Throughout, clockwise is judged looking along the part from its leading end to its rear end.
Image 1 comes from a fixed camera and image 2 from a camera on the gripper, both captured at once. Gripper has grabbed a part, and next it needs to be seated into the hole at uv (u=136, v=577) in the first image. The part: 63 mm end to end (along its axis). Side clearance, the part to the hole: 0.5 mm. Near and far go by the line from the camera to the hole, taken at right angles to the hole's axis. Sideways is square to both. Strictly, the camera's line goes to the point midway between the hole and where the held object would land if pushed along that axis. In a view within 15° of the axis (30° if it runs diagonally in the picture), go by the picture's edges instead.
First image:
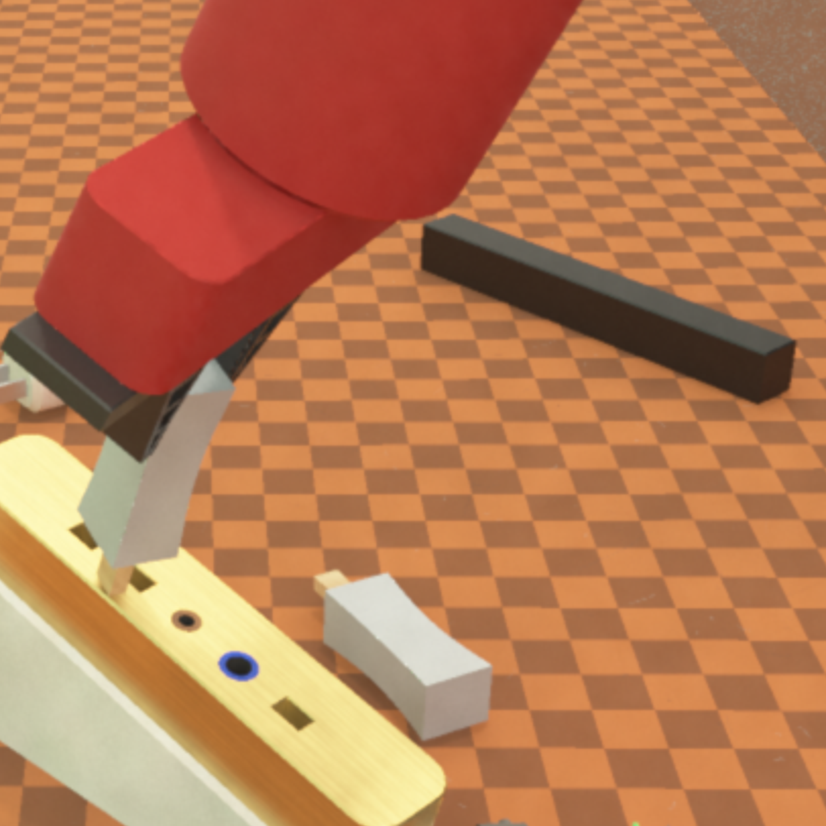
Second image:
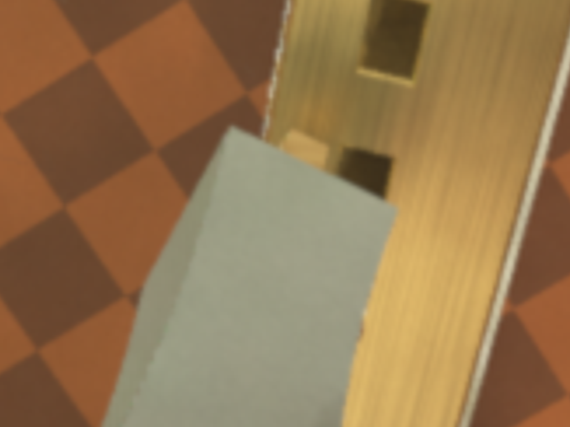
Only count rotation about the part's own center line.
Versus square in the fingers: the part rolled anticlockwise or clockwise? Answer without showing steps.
anticlockwise
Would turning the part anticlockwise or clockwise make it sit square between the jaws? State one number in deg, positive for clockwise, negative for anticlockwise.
29.1
